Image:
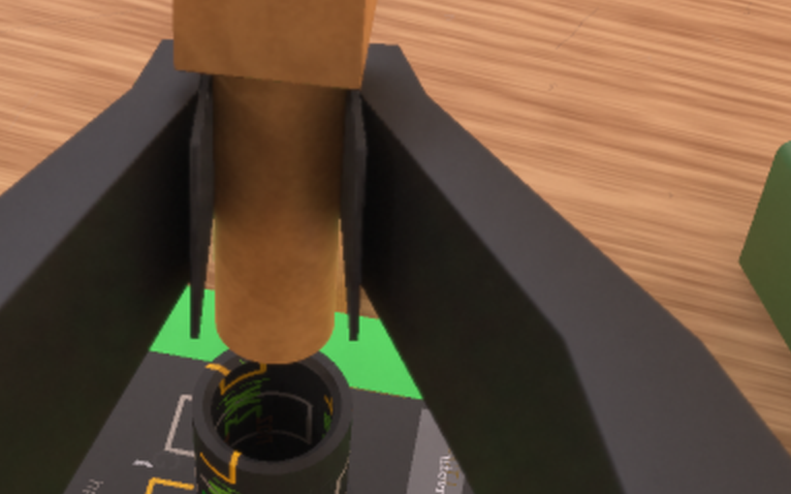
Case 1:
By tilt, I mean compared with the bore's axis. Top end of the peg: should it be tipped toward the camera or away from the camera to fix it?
toward

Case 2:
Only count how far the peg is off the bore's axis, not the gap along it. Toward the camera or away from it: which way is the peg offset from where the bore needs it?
Away

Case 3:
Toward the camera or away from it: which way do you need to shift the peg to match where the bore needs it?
Toward

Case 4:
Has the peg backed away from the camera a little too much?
Yes
